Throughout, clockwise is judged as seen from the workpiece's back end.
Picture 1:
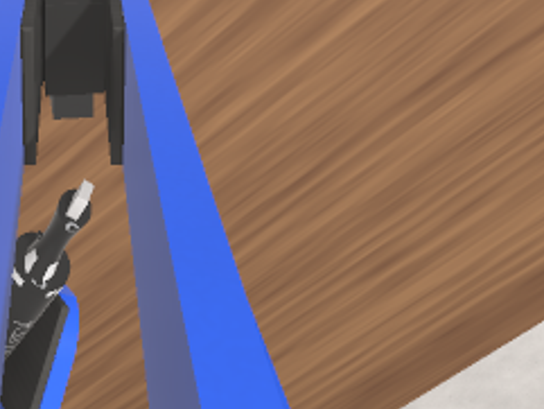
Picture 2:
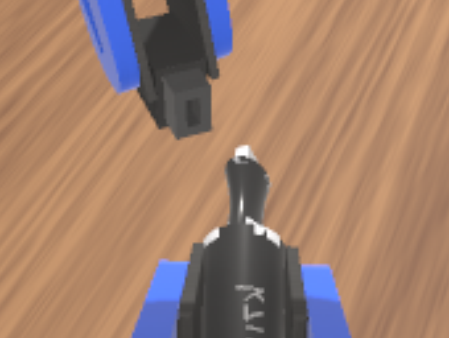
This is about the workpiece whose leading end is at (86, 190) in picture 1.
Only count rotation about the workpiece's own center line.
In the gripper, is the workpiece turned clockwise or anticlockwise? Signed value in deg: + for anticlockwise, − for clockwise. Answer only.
+22.1

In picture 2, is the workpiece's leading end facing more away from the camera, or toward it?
Away
